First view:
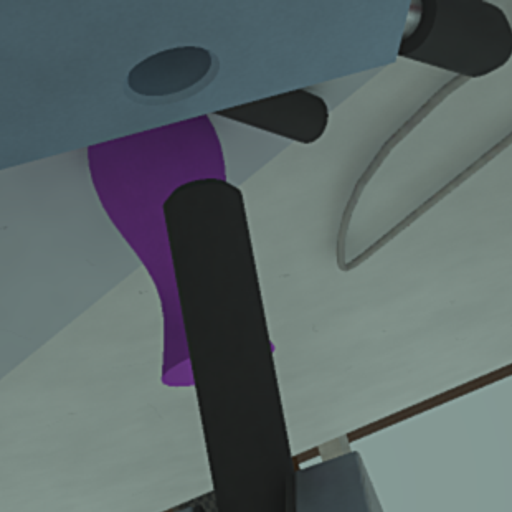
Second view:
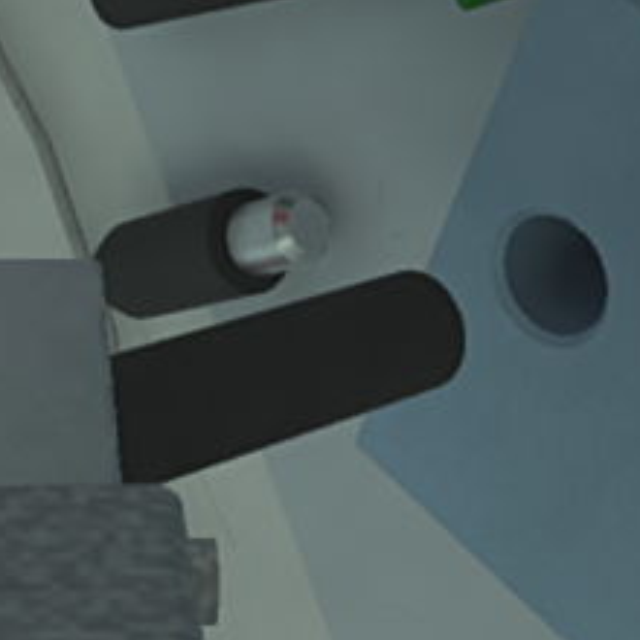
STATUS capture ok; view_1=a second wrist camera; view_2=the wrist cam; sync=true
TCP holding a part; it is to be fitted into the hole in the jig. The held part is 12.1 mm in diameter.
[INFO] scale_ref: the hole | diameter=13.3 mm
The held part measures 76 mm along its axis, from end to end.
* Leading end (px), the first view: (200, 191)
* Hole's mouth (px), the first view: (171, 77)
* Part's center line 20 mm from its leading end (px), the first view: (224, 319)
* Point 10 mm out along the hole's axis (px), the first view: (190, 136)
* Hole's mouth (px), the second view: (548, 278)
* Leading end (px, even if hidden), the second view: (427, 326)
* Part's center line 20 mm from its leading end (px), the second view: (284, 372)
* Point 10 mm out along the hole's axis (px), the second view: (484, 308)
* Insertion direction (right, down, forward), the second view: [0.79, -0.33, 0.52]
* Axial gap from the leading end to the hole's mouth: 19 mm
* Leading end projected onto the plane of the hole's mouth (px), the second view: (549, 270)
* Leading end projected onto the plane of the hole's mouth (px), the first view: (165, 79)
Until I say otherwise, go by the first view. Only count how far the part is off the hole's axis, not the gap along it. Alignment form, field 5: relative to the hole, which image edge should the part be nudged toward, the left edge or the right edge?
Right edge
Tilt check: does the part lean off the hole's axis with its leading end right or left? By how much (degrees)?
7° right
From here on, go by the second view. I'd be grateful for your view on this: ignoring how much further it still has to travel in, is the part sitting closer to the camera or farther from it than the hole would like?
closer
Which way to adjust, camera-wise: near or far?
Far.
